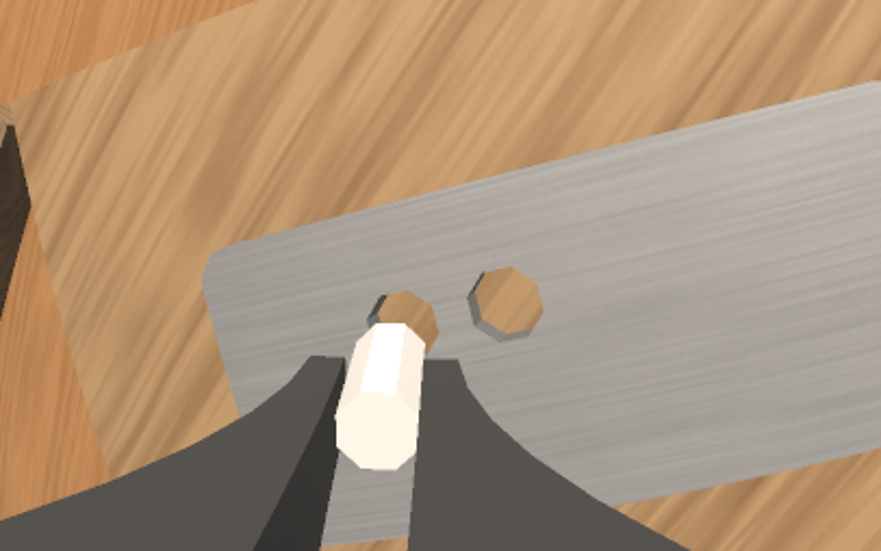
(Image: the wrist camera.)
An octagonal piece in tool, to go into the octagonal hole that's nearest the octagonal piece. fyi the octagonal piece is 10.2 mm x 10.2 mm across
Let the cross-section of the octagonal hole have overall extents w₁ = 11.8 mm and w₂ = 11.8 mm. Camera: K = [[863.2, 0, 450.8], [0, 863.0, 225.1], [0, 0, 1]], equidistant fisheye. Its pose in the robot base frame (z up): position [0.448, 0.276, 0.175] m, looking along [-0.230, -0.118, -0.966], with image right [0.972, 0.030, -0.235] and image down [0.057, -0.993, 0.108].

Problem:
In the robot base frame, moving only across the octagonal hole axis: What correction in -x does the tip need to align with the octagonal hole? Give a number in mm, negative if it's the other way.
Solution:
2.5
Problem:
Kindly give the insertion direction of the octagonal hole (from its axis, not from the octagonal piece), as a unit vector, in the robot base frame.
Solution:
[0.00, 0.00, -1.00]
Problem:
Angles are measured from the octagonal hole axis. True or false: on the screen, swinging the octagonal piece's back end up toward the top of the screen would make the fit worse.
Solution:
False
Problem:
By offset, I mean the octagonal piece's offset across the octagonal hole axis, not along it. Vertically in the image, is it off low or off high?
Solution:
Low
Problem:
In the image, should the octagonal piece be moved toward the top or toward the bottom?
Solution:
Top
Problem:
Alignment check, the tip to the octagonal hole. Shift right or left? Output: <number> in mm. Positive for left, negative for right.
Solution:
2.5
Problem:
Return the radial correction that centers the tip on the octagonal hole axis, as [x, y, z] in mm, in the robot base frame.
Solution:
[-2.5, 1.0, 0.0]
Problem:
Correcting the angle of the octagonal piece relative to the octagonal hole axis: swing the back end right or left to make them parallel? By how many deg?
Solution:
14° left
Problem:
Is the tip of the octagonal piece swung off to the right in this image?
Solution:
No.
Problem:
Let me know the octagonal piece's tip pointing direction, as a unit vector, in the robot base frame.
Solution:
[-0.25, 0.08, -0.97]
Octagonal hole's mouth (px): (402, 327)
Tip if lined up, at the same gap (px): (374, 347)
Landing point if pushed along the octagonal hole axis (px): (417, 334)
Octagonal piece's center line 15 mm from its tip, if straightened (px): (357, 383)
